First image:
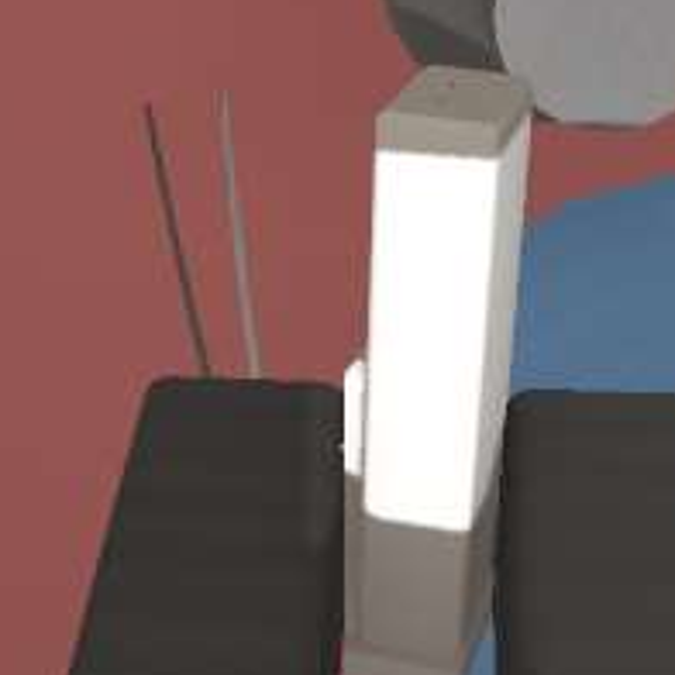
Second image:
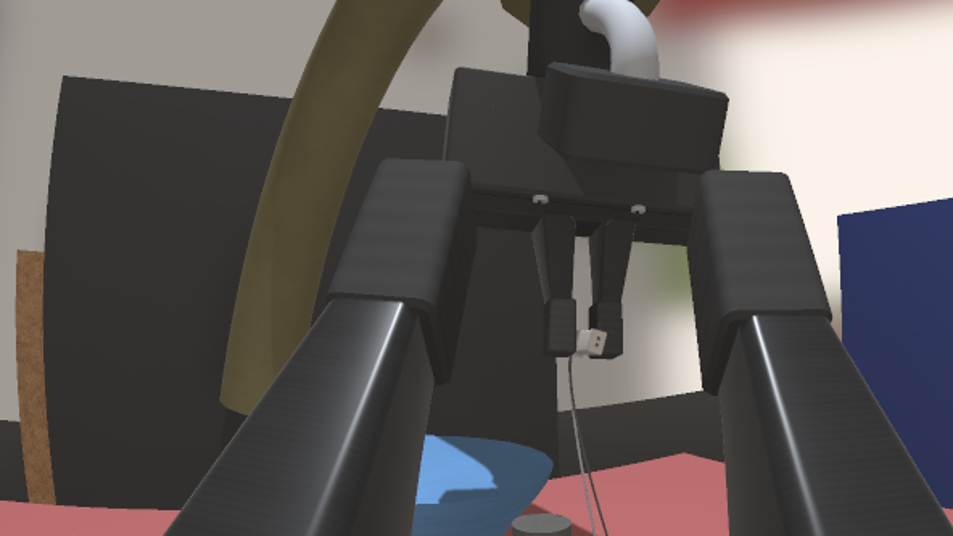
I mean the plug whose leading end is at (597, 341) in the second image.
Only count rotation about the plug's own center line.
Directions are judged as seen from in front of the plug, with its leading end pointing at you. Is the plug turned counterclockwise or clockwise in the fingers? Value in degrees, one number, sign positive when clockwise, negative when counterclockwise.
13
